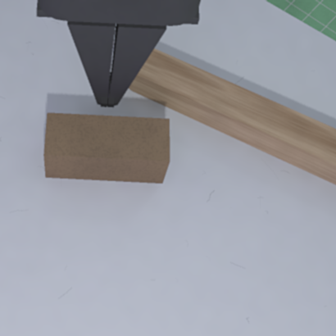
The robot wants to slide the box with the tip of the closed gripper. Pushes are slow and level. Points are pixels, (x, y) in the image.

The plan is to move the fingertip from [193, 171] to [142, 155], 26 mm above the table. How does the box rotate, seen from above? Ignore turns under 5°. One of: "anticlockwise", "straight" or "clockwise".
straight
